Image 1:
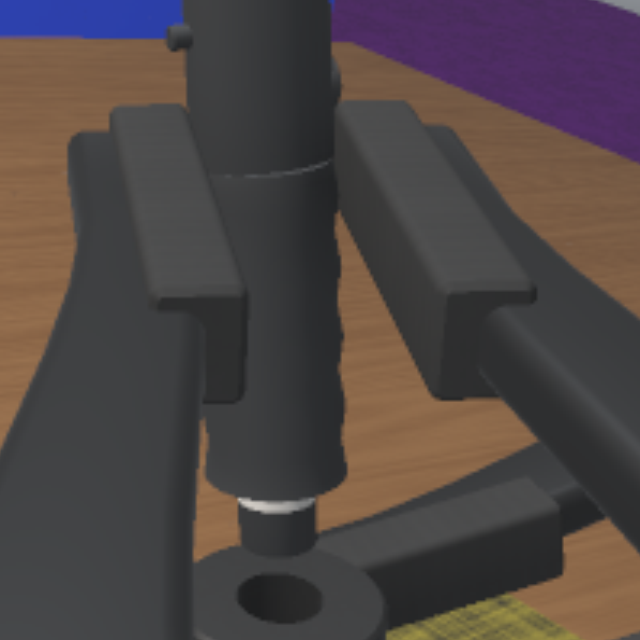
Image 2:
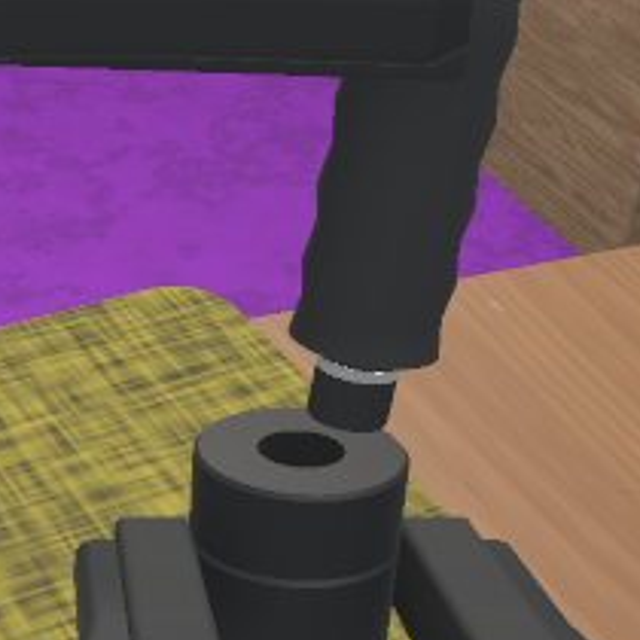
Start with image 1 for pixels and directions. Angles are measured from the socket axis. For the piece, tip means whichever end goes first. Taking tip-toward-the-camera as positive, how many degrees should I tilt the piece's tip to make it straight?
-5 degrees

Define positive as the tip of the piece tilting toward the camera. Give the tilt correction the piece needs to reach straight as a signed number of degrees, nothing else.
-5

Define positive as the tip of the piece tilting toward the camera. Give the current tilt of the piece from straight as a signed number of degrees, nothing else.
5

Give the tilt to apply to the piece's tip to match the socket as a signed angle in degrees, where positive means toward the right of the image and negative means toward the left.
-4°

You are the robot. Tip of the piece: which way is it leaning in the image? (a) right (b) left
a

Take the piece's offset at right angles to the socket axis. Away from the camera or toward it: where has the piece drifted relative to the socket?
Away from it

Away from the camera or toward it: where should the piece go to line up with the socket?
Toward it
